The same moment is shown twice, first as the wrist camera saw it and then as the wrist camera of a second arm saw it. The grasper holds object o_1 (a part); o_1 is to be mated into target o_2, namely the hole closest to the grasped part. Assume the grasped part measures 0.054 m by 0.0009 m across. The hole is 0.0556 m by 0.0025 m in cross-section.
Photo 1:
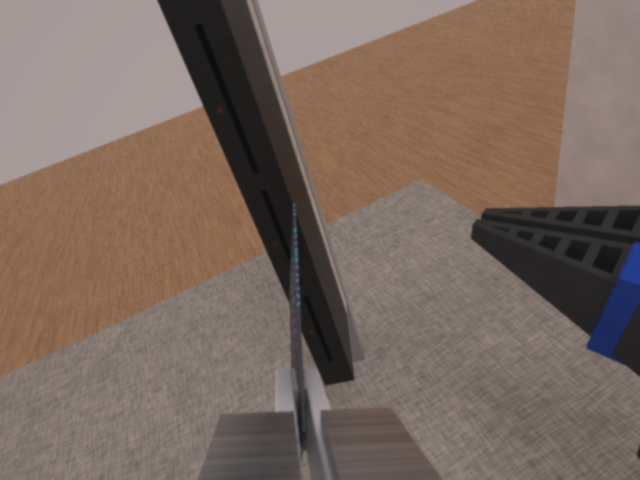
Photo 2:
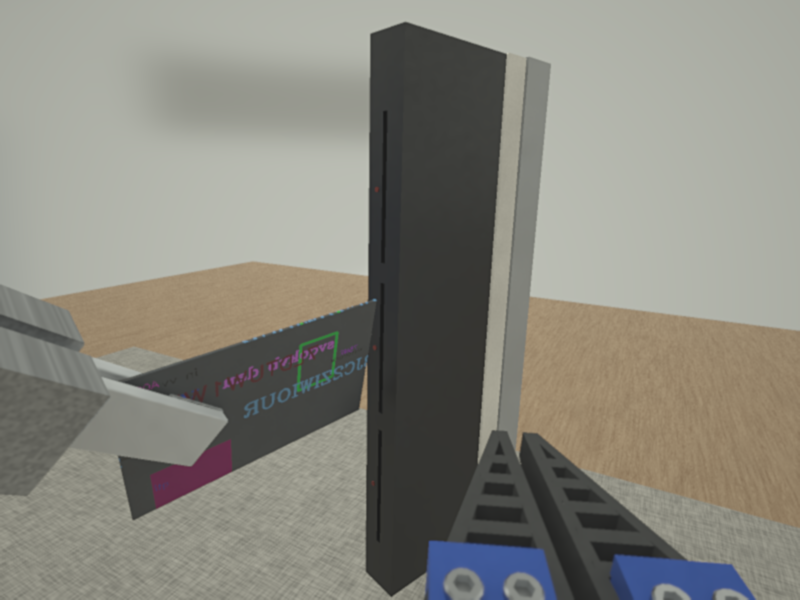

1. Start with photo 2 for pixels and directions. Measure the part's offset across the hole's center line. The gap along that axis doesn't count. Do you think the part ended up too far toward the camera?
Yes

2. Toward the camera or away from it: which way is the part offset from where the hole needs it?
Toward

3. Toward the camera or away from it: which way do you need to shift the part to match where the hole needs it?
Away

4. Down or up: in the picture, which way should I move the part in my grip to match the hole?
up

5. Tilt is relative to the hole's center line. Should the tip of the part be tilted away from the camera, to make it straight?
Yes

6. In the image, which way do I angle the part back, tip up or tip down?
Tip down

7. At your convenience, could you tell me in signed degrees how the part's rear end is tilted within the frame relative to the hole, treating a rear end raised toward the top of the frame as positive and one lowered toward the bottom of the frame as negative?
-6°

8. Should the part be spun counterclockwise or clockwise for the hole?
Counterclockwise

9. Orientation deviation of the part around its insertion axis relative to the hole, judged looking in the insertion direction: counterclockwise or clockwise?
clockwise
